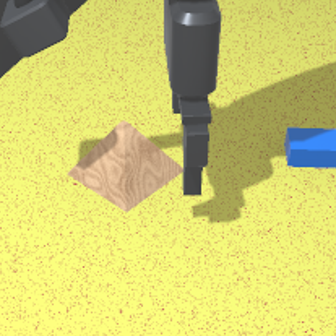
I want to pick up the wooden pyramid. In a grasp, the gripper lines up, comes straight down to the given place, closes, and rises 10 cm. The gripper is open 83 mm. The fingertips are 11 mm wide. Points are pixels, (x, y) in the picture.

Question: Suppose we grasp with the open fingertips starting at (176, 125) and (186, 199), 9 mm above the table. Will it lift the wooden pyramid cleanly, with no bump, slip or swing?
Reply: No.
